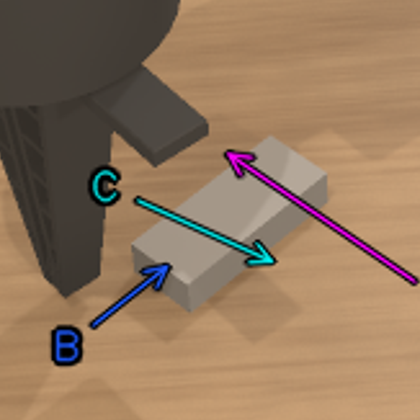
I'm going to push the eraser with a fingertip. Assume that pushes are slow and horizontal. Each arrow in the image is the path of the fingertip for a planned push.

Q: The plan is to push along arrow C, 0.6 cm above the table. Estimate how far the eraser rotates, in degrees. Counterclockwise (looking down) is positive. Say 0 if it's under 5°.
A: 43
